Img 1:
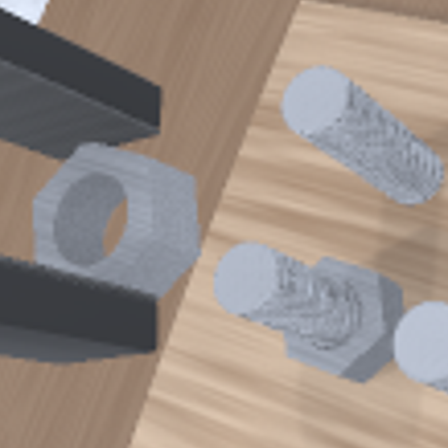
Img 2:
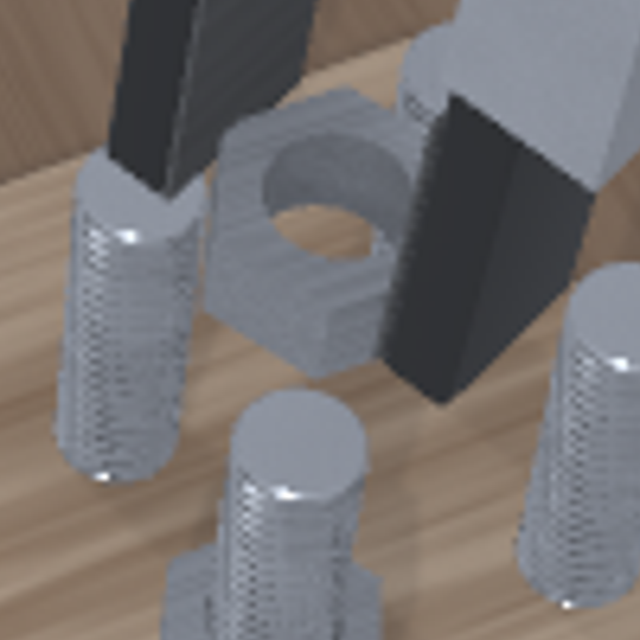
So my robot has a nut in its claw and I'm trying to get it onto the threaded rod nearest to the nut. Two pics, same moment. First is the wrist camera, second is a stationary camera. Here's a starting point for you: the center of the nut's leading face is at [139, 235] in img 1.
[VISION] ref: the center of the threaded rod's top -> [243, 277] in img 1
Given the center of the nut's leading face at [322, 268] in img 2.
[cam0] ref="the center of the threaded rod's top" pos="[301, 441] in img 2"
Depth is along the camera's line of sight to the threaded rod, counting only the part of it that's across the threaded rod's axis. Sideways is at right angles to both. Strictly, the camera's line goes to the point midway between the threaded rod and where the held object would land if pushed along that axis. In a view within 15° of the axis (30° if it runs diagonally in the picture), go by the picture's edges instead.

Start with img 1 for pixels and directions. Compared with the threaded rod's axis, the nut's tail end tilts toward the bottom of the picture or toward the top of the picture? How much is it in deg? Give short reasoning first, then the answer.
Leading end at [139, 235]
10 mm back along its center line: [103, 223]
If it were straight, that would be at [103, 220]
The difference has a component of 2.6 px toward the bottom of the picture
At about 5.82 px/mm, that's 2.6 / 5.82 = 0.4 mm
Its tail end leans asin(0.4 / 10) = 2° that way, so its leading end points toward the top of the picture
Answer: 2 degrees down

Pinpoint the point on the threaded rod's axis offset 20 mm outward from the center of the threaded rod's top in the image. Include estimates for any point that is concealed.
[186, 253]

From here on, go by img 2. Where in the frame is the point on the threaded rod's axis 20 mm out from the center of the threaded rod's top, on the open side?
[317, 337]

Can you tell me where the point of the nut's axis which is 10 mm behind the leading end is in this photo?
[334, 215]

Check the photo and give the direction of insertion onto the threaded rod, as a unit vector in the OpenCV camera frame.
[-0.01, 0.62, 0.79]

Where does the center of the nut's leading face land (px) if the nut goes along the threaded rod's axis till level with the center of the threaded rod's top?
[295, 444]

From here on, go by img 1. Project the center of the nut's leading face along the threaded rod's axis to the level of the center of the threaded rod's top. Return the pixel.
[240, 276]
